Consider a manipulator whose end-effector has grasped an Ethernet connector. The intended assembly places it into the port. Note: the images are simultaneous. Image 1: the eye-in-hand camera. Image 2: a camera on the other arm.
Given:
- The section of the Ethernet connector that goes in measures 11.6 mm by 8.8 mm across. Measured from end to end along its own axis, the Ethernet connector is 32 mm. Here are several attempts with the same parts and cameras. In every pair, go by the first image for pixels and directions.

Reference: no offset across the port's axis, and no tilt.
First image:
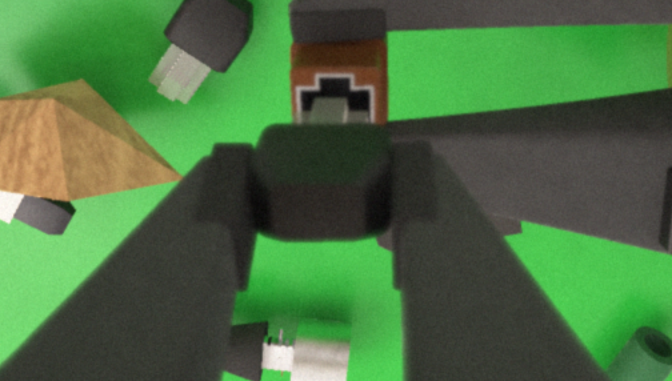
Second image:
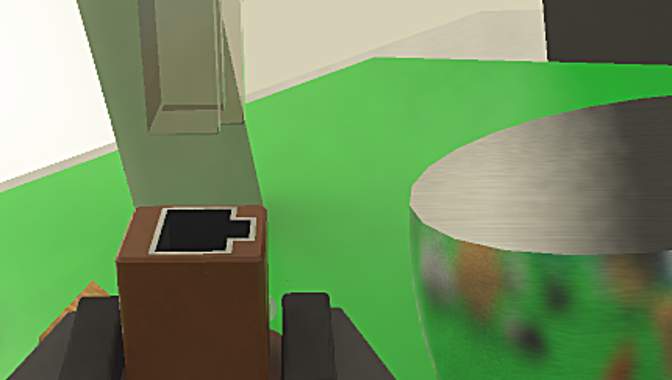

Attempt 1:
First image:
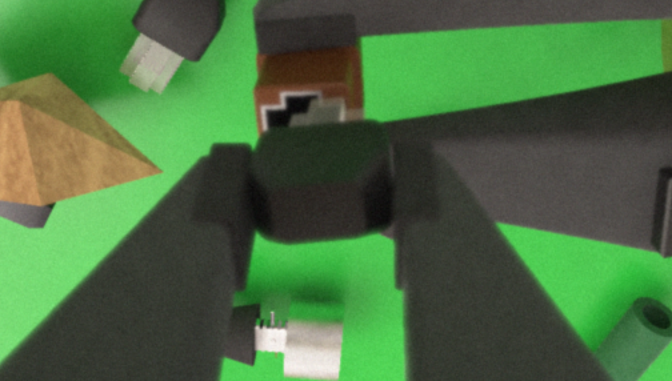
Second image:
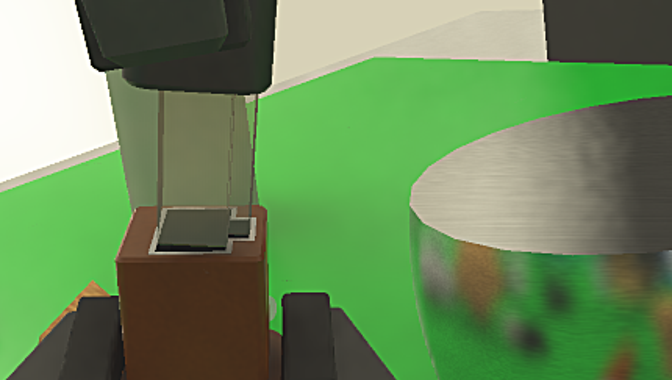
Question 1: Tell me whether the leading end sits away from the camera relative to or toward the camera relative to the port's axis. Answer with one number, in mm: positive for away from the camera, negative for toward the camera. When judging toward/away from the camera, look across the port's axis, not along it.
-1.3

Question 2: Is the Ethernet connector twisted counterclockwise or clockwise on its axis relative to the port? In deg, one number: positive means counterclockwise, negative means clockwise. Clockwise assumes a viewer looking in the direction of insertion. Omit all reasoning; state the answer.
3.5
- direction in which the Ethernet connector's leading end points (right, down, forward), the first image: [-0.02, -0.40, 0.91]

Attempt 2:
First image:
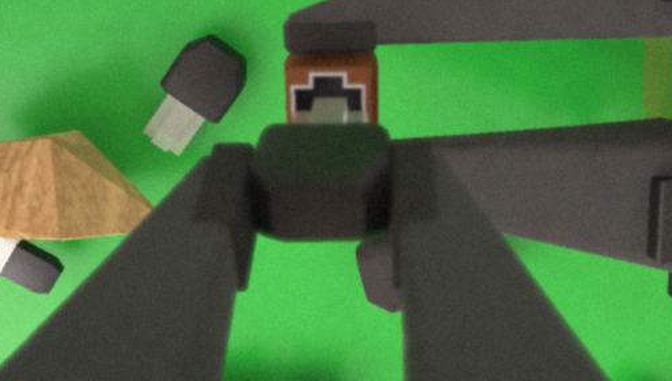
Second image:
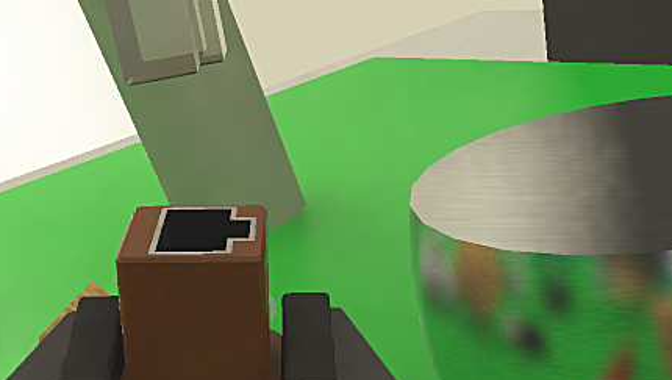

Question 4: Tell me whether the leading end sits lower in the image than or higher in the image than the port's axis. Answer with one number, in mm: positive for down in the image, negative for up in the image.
1.5

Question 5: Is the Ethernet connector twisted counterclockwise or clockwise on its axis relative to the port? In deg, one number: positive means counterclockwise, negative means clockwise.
0.0
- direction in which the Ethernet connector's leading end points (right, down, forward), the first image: [-0.02, -0.40, 0.91]

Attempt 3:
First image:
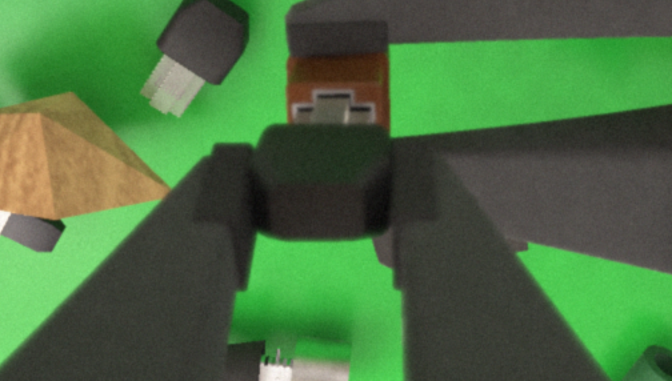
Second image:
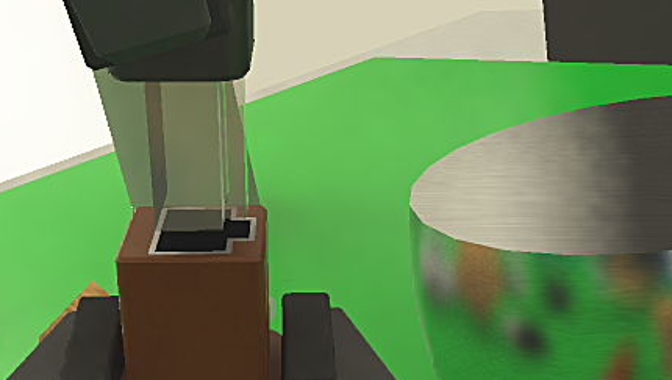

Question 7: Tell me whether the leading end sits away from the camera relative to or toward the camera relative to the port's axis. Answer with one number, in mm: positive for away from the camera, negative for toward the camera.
0.0

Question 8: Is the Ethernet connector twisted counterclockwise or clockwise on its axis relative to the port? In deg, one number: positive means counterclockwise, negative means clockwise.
0.0
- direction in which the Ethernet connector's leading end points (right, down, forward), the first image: [0.00, -0.40, 0.92]
